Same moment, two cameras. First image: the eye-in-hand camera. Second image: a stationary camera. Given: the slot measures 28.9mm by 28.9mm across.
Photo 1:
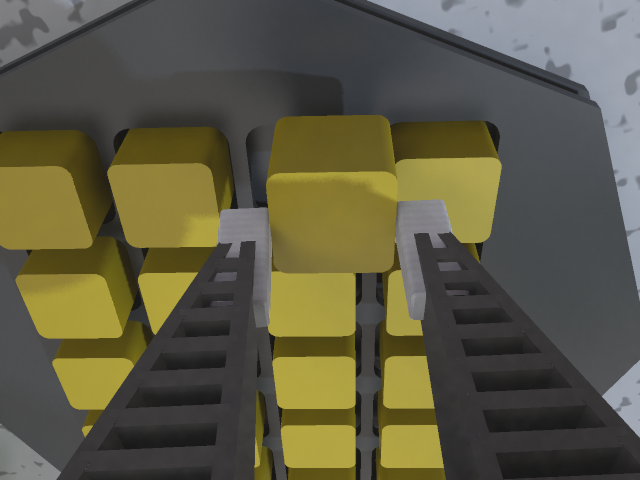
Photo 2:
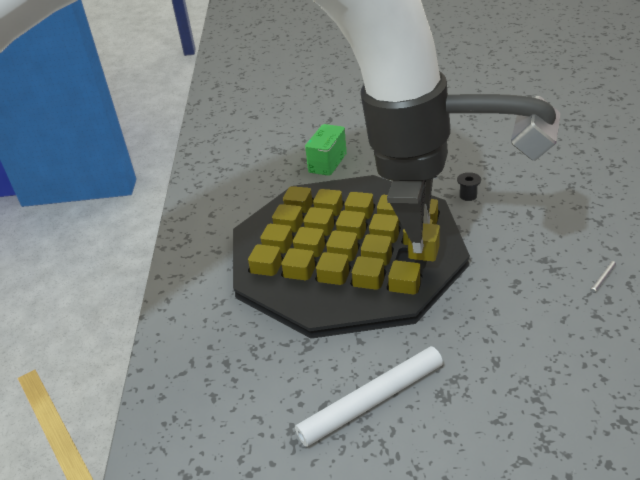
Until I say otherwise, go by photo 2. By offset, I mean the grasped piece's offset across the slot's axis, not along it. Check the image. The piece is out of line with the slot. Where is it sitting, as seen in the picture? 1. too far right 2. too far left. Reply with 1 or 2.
1
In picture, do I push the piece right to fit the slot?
No
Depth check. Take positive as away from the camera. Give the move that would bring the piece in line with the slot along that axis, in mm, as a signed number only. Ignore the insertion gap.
+9.4
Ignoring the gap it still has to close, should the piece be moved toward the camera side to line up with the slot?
No
